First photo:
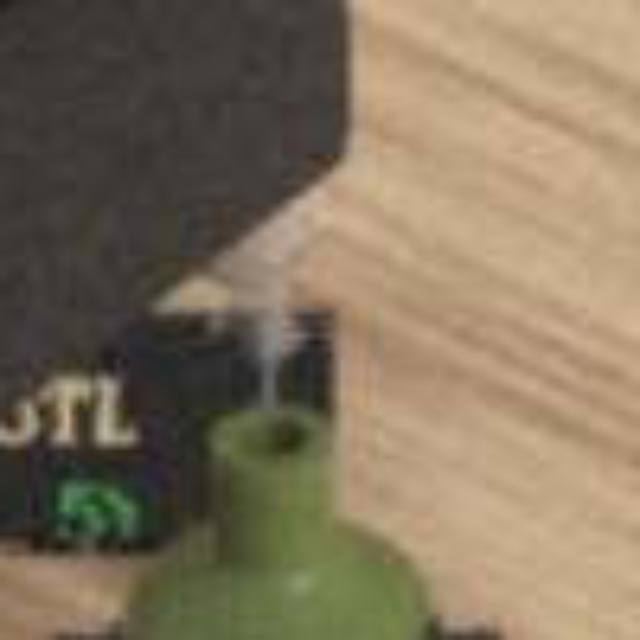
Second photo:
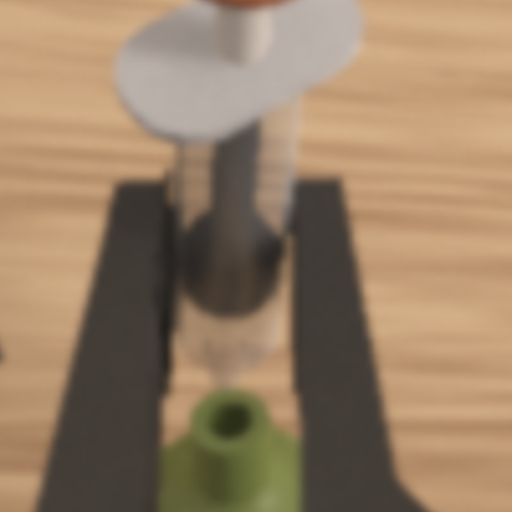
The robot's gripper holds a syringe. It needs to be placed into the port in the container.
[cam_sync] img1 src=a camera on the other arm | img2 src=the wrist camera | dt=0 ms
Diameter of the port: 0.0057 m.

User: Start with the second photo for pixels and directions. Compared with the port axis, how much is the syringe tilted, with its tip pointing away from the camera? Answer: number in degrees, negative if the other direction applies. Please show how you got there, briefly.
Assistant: Tip at [224, 375]
50 mm back along its center line: [236, 131]
If it were straight, that would be at [206, 28]
The difference has a component of 90.1 px nearer to the camera
At about 6.93 px/mm, that's 90.1 / 6.93 = 13.0 mm
Its tail end leans asin(13.0 / 50) = 15° that way, so its tip points further from the camera
=> 15
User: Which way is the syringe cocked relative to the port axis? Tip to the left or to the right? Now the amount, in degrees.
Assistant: 3° left
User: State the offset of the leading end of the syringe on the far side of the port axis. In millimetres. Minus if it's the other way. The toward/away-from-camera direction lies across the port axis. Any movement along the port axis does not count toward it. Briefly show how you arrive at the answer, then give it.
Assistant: The second photo: tip at [224, 375], port at [229, 419]
The first photo: tip at [267, 347], port at [272, 437]
Let g be the gap along the axis, d the offset away from the second photo's camera, and s the offset to the right in the second photo
s ≈ -0.3 mm
In the second photo it looks 4.9 mm out along the axis: 0.63 g + 0.78 d = 4.9
In the first photo it looks 6.6 mm out along the axis: 0.85 g + 0.43 d - 0.3 s = 6.6
Solving: g = 7.6 mm, d = 0.2 mm
=> 0.2
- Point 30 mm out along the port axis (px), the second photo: [220, 235]
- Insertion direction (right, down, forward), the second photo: [-0.01, 0.78, 0.63]
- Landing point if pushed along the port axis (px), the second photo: [226, 418]
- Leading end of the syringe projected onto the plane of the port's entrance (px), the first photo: [270, 435]
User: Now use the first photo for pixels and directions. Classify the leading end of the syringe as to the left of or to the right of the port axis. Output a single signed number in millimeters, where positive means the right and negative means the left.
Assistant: -0.2
